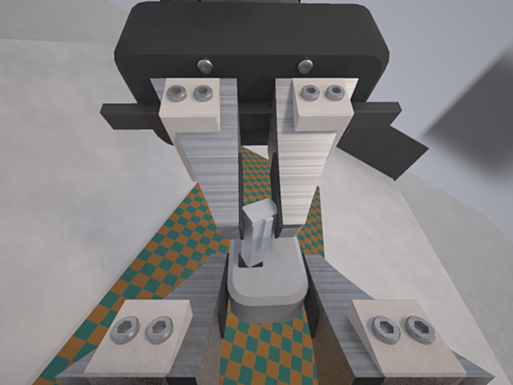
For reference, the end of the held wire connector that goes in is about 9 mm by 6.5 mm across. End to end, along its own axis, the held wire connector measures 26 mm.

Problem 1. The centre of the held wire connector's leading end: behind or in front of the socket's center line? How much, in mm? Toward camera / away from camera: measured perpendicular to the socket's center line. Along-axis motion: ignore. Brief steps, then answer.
Tip at [254, 256], socket at [250, 259]
Gap along the axis ≈ 0.6 mm
Pushed straight in, it lands at [254, 257]
Its miss has a component of 1.9 px away from the viewer
Scale that way ≈ 2.2 px/mm
Offset = 1.9 / 2.2 = 0.9 mm
=> behind, 0.9 mm

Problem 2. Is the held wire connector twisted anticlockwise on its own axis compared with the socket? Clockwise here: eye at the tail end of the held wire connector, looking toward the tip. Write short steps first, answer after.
Across its tip, its midline runs from [244, 261] to [264, 252]
Matched to the socket, that would run from [242, 256] to [265, 256]
So it's rolled about 28° anticlockwise
=> yes

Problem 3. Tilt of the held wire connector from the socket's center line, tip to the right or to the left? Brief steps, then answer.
Tip at [254, 256]
20 mm back along its center line: [259, 222]
If it were straight, that would be at [254, 220]
The difference has a component of 5.1 px to the right
At about 3.02 px/mm, that's 5.1 / 3.02 = 1.7 mm
Its tail end leans asin(1.7 / 20) = 5° that way, so its tip points to the left
=> left

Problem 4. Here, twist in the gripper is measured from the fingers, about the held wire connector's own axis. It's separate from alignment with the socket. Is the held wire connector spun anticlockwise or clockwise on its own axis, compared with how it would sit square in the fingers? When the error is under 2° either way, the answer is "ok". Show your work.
Across its tip, its midline runs from [244, 261] to [264, 252]
Square in the fingers, that would run from [242, 256] to [265, 256]
So it's rolled about 28° anticlockwise
=> anticlockwise

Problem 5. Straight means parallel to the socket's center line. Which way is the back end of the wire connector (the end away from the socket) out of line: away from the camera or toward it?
Toward it

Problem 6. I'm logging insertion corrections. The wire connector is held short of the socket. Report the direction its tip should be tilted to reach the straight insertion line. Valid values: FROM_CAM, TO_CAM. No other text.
TO_CAM
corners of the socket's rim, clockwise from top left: [238, 252], [262, 251], [263, 267], [237, 268]
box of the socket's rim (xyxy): [237, 251, 263, 268]
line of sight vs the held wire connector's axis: 33°
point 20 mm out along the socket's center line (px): [249, 223]
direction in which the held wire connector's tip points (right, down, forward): [-0.09, 0.76, 0.65]
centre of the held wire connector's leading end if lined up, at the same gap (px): [250, 258]
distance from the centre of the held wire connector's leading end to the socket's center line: 1.7 mm
